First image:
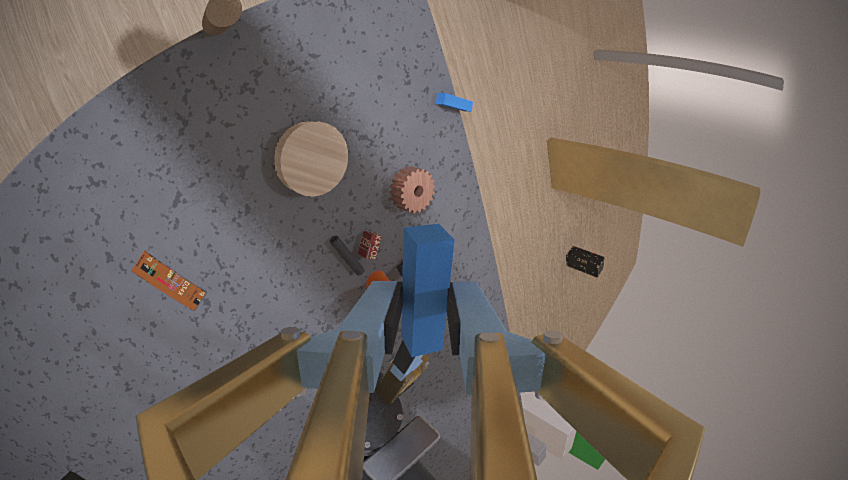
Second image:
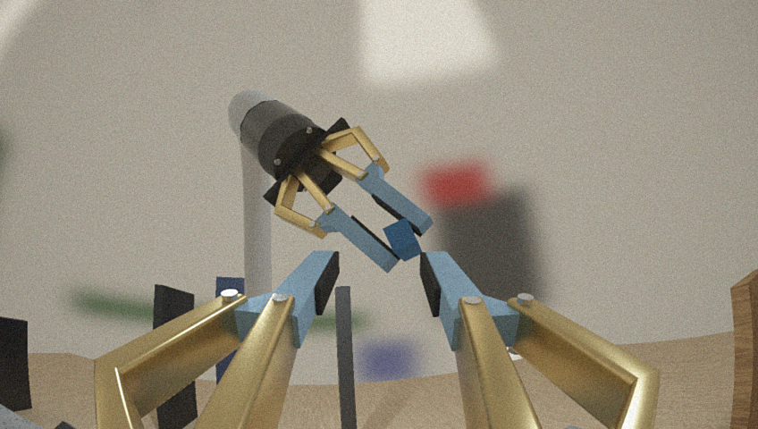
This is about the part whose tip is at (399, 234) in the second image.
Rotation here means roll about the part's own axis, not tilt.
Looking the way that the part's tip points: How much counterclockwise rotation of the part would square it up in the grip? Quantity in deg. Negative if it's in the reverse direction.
-22
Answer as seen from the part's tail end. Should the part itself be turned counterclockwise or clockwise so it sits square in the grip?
Clockwise
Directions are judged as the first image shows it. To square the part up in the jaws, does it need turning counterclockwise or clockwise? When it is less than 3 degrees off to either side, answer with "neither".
Clockwise
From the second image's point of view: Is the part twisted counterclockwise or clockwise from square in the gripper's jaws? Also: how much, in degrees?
Clockwise, 22 degrees
